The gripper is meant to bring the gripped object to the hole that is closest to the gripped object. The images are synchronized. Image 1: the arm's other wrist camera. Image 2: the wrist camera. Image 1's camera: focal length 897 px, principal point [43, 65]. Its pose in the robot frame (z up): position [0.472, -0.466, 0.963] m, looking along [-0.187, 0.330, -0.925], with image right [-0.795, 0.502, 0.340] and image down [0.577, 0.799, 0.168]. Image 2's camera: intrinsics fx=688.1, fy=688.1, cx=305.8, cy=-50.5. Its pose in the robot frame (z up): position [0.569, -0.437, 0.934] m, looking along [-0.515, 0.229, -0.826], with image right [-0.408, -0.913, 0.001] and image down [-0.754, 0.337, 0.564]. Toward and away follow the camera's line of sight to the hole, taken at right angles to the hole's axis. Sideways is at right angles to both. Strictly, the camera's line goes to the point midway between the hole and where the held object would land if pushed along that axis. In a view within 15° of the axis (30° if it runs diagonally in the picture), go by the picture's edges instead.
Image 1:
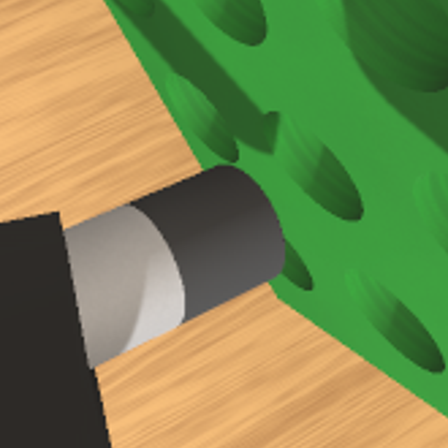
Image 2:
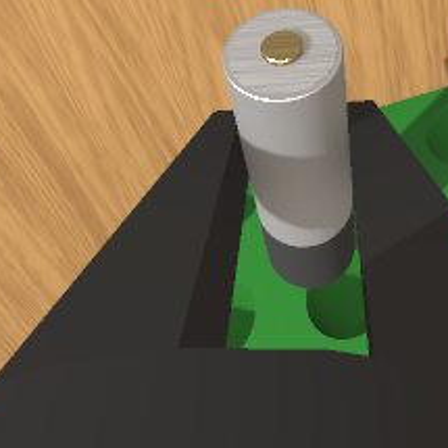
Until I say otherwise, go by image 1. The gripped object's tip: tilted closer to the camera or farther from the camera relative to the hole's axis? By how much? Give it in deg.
farther, 17.0°

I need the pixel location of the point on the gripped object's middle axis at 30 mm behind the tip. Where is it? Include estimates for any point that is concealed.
[94, 289]

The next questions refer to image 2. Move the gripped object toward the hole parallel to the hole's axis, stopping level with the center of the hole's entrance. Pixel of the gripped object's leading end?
[332, 271]

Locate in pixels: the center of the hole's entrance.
[348, 289]

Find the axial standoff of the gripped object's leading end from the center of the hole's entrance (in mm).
12.9 mm

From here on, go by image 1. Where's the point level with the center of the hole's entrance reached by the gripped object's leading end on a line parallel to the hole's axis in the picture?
[300, 175]

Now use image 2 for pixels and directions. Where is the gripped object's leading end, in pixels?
[311, 243]

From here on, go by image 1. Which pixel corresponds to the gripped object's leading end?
[244, 221]

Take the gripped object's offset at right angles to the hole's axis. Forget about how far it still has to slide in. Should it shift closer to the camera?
Yes

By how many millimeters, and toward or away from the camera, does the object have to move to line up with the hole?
7.0 mm toward the camera.

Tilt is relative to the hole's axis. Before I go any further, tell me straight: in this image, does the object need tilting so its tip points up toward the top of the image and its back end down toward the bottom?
Yes

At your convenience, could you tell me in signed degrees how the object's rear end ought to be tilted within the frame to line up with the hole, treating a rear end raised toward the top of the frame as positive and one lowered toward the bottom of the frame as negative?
-12.0°

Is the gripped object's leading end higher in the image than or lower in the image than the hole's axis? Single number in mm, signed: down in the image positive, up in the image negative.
0.1

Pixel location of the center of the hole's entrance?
[310, 166]

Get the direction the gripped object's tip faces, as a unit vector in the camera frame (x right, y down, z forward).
[0.87, -0.29, 0.39]

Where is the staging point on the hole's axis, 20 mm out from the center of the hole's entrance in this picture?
[219, 240]

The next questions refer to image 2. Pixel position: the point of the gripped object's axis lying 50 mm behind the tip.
[292, 119]

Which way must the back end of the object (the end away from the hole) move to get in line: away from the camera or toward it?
Away from the camera

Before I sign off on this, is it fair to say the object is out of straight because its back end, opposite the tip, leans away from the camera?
No
